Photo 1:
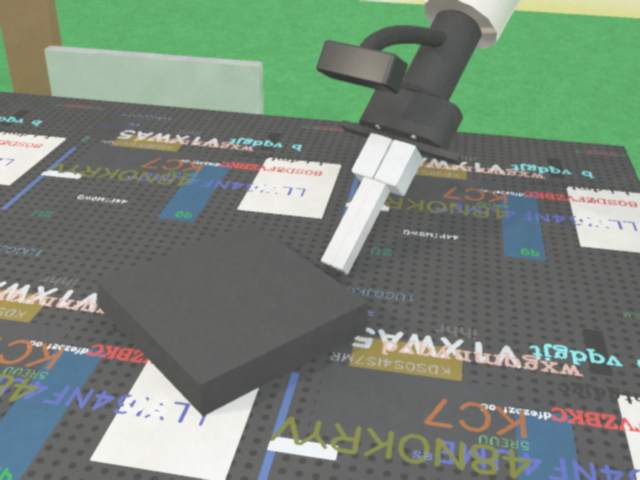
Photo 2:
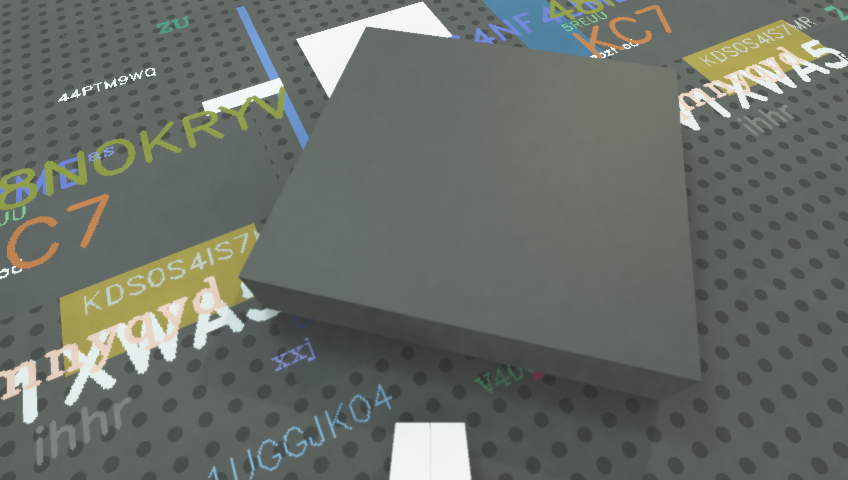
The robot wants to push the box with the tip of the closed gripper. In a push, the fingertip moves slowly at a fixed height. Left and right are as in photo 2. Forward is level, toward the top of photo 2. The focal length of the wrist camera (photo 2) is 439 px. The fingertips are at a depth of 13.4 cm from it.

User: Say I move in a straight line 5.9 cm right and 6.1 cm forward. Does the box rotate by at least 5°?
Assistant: Yes.
